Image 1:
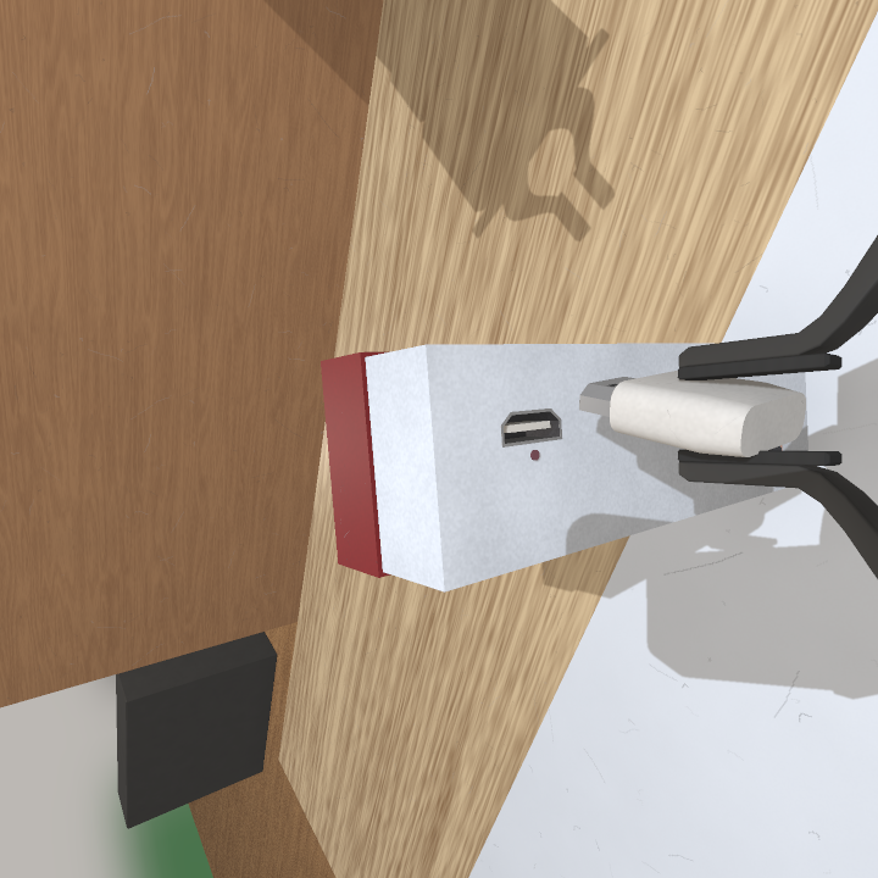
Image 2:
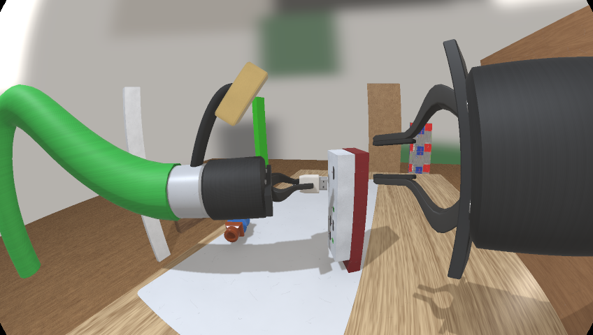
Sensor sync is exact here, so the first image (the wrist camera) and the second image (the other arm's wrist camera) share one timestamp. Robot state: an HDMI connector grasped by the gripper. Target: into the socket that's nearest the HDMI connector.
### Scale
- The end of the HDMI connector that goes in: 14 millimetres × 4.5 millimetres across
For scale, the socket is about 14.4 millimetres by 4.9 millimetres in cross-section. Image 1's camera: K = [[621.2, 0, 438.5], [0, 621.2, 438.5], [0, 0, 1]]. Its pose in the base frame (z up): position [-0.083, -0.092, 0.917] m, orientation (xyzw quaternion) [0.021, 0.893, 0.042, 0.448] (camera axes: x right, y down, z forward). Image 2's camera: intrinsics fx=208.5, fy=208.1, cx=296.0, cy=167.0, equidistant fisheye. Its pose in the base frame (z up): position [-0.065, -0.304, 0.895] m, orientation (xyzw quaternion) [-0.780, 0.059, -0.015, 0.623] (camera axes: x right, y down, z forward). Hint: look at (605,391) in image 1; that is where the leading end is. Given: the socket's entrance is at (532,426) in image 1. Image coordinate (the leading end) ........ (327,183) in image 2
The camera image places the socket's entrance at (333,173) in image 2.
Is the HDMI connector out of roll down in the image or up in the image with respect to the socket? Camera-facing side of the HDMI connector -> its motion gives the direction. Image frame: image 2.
Up
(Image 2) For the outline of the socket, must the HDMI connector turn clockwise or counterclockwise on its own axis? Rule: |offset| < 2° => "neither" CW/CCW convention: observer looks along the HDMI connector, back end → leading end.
Clockwise
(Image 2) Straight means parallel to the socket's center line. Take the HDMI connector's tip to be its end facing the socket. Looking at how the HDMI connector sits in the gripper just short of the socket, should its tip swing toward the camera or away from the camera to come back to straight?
Its tip should swing 11° away from the camera.
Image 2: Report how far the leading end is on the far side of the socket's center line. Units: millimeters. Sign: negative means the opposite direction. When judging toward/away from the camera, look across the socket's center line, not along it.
-2
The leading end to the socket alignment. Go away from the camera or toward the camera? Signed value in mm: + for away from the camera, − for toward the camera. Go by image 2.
2
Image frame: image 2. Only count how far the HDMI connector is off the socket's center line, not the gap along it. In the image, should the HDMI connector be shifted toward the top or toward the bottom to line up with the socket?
Toward the top
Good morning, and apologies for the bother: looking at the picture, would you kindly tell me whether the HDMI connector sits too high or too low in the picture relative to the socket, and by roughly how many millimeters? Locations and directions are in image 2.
Too low, by 11 mm
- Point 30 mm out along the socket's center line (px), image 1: (681,423)
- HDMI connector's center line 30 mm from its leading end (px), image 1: (771,423)
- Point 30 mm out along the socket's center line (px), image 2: (307,175)
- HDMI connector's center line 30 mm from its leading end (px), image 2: (300,183)
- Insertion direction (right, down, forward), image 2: [0.99, -0.07, 0.10]
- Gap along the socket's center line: 9 mm
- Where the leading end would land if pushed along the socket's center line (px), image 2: (335,183)
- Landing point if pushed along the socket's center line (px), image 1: (567,394)
